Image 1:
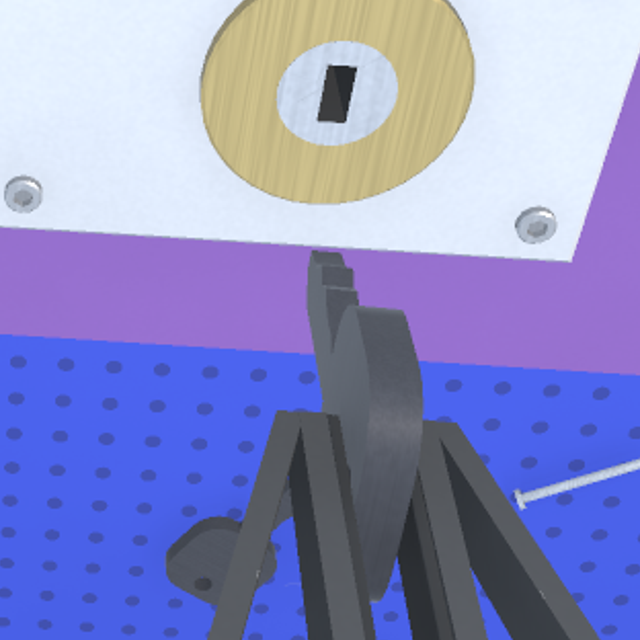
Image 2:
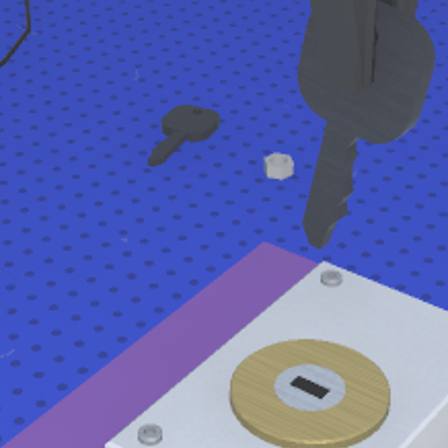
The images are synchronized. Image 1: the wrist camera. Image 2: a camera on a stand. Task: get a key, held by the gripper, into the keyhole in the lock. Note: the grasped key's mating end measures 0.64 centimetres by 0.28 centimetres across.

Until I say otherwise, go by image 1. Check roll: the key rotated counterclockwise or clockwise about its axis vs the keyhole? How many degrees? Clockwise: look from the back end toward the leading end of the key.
1° clockwise

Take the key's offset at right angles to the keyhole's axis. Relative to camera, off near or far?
Far

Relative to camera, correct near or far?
Near

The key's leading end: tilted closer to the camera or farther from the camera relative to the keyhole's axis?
Farther

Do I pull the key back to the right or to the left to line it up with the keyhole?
right

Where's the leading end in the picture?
(324, 260)

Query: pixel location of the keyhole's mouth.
(336, 94)

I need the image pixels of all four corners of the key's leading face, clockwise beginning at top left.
(311, 250), (341, 253), (337, 271), (307, 268)

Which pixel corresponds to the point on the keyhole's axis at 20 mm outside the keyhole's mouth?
(359, 199)

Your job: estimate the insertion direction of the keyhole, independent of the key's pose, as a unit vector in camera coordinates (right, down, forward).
[0.08, -0.64, 0.76]

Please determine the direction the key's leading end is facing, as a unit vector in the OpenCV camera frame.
[0.11, -0.52, 0.85]

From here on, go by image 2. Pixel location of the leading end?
(318, 243)

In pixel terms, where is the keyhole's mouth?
(309, 387)

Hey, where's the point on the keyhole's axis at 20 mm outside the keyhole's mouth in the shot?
(315, 295)

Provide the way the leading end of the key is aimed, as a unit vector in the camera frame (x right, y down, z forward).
[-0.14, 0.75, 0.65]

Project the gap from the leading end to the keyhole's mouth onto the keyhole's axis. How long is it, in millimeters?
27.4 mm

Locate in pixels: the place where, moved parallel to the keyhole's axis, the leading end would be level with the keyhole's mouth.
(311, 371)

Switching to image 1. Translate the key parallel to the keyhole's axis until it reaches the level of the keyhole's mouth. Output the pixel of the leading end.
(297, 110)
